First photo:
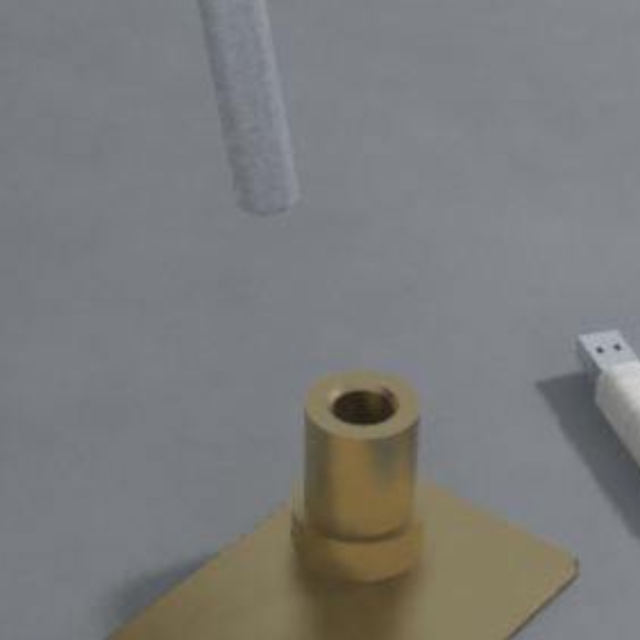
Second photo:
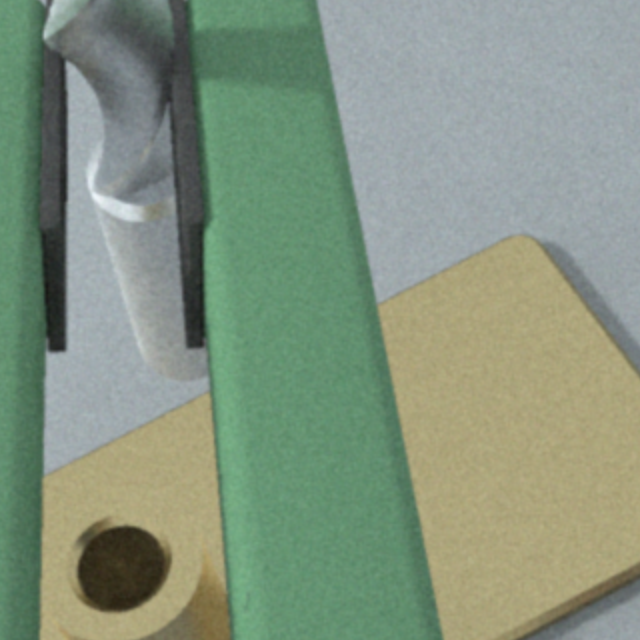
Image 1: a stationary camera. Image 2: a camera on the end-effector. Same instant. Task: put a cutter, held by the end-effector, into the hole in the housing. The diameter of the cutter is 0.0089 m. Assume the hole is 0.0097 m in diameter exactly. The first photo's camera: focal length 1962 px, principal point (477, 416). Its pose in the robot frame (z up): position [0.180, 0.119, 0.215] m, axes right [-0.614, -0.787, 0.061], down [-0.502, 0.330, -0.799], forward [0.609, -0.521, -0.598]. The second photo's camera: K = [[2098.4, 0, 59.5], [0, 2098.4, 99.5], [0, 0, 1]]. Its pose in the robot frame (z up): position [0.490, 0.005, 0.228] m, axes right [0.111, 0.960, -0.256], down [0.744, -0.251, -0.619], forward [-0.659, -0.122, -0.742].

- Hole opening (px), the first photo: (362, 403)
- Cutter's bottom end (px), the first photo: (268, 204)
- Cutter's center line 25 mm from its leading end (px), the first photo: (237, 37)
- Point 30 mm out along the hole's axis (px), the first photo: (367, 242)
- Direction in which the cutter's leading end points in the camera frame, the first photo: [0.11, 0.85, 0.52]
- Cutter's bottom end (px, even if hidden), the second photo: (187, 338)
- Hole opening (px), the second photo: (119, 562)
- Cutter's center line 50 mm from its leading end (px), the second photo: (114, 54)
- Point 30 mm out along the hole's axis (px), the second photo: (45, 420)
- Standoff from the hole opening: 41 mm
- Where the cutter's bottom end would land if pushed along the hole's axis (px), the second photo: (269, 546)
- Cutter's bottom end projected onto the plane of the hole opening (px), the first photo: (269, 431)

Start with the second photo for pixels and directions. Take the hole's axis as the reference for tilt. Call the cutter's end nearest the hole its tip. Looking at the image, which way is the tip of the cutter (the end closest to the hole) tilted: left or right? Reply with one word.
left

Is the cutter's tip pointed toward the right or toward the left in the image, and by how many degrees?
Toward the left, 2°

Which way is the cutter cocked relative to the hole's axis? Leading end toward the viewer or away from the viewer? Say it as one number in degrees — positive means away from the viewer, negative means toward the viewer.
11

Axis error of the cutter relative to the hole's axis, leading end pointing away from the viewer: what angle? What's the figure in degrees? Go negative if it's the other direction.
11

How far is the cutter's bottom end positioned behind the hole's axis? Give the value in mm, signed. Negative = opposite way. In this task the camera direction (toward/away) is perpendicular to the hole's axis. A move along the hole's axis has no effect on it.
-6
